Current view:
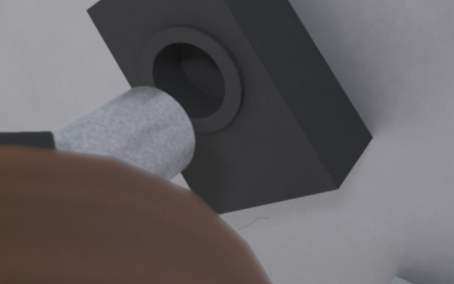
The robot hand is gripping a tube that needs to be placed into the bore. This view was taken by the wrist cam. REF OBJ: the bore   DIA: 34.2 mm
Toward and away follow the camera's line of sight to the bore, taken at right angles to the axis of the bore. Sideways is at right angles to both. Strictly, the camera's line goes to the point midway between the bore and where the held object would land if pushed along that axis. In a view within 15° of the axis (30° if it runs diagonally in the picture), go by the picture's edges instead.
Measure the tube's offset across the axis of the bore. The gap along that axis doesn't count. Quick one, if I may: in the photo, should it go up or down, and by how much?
Up, 7.4 mm
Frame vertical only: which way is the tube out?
Toward the bottom
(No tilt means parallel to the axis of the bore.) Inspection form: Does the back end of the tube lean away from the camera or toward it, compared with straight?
The back end leans 4.4° toward the camera.
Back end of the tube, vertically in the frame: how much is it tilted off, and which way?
2.4°, up
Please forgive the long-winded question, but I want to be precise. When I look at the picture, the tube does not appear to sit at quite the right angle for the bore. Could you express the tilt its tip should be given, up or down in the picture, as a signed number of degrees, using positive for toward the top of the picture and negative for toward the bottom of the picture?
+2.4°
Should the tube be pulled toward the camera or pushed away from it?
pushed
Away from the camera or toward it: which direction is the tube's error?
Toward the camera.
